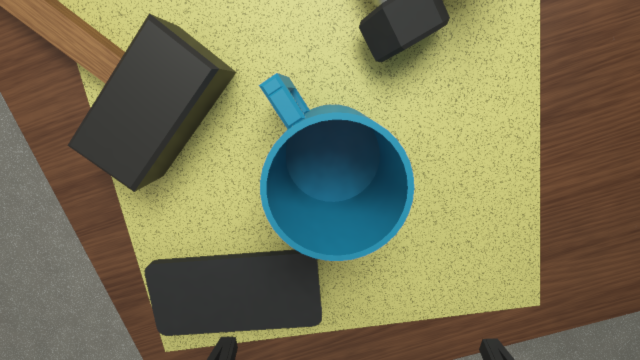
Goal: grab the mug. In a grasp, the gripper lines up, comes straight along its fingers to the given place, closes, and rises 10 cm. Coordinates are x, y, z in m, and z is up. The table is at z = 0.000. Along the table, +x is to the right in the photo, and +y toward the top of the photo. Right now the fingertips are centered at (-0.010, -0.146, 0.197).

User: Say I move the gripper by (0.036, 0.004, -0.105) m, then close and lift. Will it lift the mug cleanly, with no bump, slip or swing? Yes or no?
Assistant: Yes

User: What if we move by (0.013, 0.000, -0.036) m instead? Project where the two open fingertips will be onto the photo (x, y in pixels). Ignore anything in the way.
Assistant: (292, 277) and (473, 278)

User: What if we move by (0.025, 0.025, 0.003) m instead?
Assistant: (323, 270) and (591, 272)

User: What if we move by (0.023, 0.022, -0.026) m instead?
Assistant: (317, 234) and (523, 235)

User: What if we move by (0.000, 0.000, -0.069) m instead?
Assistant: (271, 242) and (418, 243)
